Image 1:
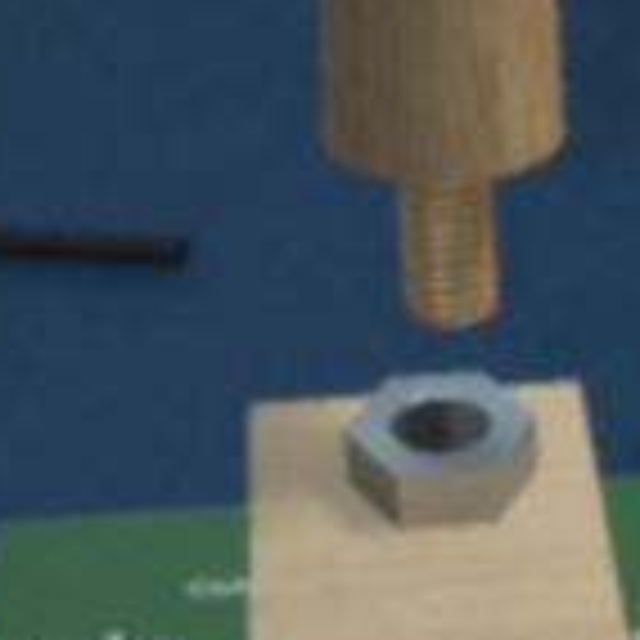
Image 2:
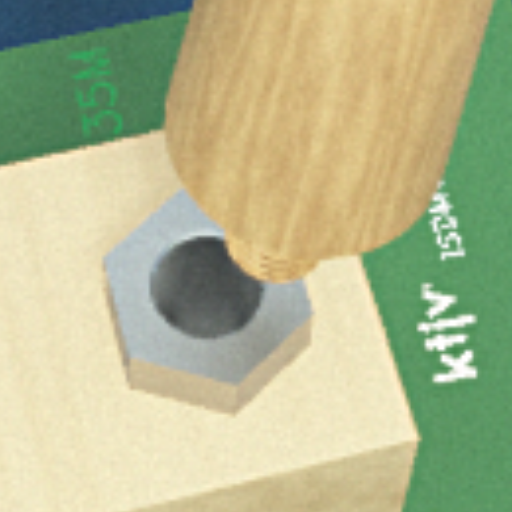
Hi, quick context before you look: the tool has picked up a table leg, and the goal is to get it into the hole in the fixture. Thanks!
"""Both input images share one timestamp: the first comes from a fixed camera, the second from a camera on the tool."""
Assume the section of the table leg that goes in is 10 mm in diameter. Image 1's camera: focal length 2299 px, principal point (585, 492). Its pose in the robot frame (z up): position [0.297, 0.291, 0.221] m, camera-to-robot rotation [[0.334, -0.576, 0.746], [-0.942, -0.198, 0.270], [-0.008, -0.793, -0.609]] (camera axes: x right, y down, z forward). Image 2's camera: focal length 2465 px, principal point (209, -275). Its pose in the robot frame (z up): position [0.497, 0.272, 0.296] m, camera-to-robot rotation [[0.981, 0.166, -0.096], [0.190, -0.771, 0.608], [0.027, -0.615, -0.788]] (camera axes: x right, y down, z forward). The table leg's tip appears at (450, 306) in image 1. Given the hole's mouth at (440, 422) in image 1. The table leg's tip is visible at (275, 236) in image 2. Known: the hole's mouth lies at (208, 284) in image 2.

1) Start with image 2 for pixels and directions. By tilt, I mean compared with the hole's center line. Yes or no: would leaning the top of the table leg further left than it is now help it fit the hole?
yes

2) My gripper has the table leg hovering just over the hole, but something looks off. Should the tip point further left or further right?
Further right.

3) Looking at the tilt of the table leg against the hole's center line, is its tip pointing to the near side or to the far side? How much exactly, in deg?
Near side, 1°
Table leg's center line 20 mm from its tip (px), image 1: (443, 136)
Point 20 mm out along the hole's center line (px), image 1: (431, 267)
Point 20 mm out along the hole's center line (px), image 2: (214, 188)
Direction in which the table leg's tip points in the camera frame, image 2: [-0.11, 0.62, 0.78]
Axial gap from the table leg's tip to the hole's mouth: 11.4 mm
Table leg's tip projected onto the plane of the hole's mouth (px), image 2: (269, 290)
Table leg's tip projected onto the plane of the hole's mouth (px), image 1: (455, 392)
